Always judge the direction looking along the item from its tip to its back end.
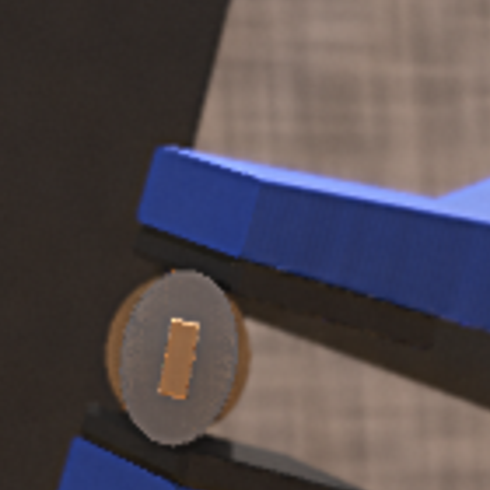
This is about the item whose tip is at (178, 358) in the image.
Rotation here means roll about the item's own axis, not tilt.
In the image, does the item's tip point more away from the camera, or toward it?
Toward
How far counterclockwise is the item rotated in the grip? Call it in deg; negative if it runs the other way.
5.2
